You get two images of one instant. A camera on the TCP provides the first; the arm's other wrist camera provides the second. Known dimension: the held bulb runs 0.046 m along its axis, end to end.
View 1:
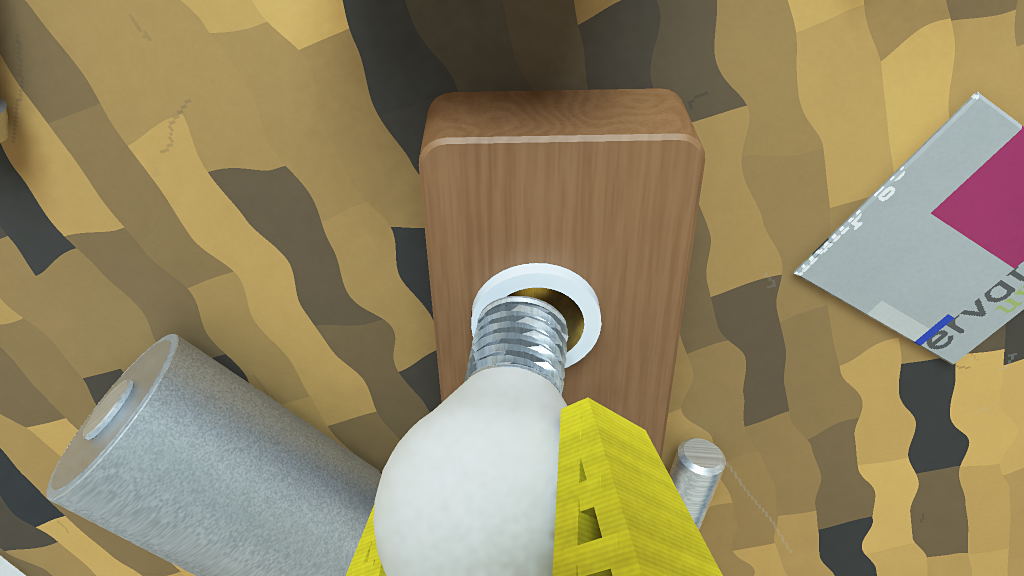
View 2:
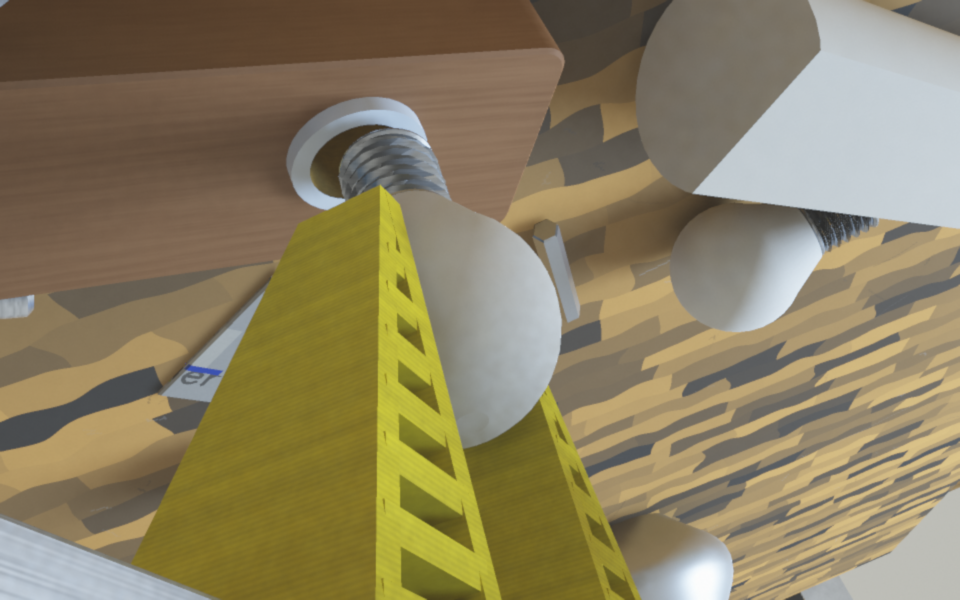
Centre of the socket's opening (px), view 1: (536, 326)
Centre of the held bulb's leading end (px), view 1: (522, 325)
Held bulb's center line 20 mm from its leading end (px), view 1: (506, 436)
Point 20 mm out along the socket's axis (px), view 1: (541, 420)
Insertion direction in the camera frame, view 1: [-0.01, -0.60, 0.80]
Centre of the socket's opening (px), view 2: (360, 162)
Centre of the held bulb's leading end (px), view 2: (386, 165)
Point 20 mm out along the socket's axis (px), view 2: (406, 270)
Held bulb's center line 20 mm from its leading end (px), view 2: (418, 263)
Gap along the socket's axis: 3 mm
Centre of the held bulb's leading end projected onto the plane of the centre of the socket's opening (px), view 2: (379, 150)
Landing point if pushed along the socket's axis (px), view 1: (522, 313)

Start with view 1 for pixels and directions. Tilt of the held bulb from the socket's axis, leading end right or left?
Right

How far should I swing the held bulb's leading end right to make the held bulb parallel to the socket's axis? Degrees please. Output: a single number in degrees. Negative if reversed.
-8

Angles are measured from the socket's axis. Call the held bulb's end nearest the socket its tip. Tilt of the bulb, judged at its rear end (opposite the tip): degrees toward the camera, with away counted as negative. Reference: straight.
-7°

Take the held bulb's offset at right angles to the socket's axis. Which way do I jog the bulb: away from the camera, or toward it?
away

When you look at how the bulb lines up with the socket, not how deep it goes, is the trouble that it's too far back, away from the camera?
No
